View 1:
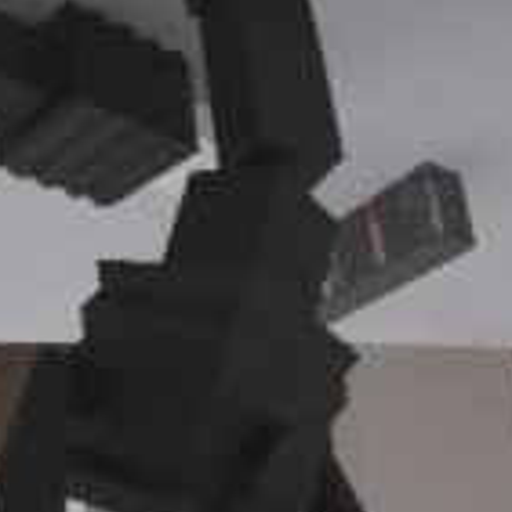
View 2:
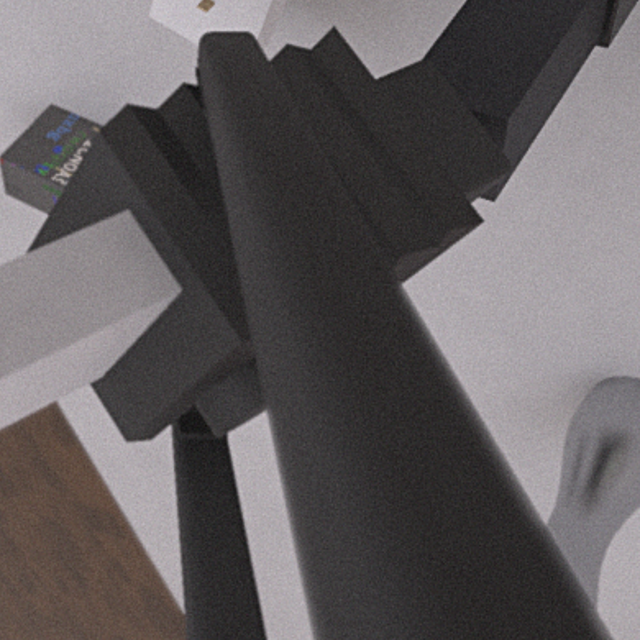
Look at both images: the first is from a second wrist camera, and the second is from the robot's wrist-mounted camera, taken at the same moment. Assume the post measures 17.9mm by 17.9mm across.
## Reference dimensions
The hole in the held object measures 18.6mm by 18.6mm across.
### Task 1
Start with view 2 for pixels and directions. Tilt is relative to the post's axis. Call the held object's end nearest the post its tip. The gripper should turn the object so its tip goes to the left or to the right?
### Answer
So the tip goes to the left.
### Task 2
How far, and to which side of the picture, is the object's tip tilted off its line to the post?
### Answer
20° to the right
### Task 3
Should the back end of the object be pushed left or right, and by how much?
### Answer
Right, 20°
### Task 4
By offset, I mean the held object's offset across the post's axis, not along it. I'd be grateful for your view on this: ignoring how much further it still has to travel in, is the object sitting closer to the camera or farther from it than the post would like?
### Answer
closer
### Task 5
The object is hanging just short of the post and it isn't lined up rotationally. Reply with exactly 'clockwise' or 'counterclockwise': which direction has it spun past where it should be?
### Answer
clockwise
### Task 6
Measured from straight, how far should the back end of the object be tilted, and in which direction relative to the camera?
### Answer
9°, away from the camera
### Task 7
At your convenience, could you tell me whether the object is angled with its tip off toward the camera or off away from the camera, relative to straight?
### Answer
Away
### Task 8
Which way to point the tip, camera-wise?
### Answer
Toward the camera.
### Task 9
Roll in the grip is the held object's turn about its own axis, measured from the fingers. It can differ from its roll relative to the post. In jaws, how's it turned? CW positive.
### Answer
+30°
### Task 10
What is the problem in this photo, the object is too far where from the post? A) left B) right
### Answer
A
